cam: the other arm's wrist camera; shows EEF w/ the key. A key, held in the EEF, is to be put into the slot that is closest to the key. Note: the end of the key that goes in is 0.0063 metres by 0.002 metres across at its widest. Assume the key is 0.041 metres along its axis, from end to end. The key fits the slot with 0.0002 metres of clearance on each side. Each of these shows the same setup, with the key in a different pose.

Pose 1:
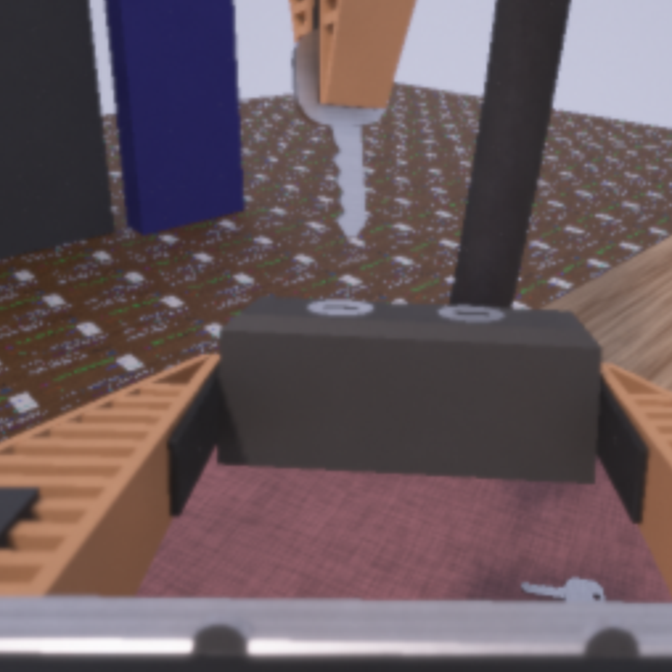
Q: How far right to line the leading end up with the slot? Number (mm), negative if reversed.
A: -1.3

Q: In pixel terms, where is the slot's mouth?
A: (340, 307)

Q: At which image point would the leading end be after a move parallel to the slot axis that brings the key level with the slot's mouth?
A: (348, 299)

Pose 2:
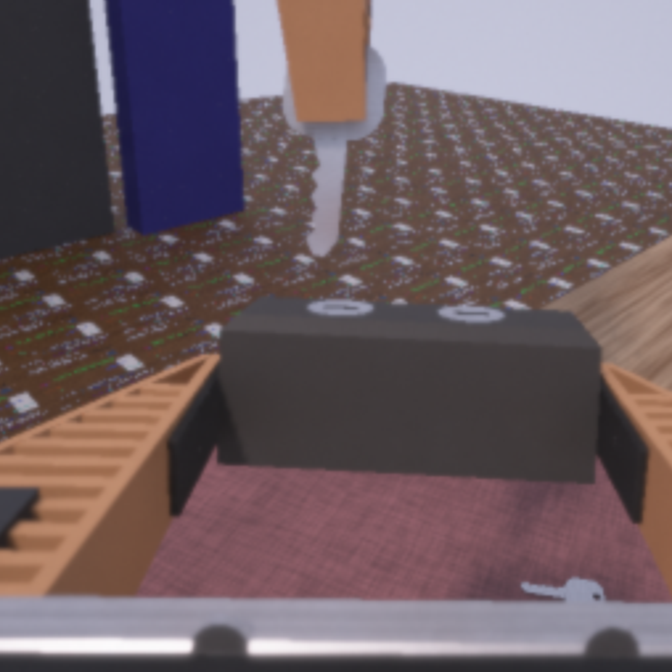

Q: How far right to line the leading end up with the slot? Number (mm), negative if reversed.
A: 4.3

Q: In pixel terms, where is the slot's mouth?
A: (340, 307)

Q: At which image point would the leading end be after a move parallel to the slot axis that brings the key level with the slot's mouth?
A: (317, 306)
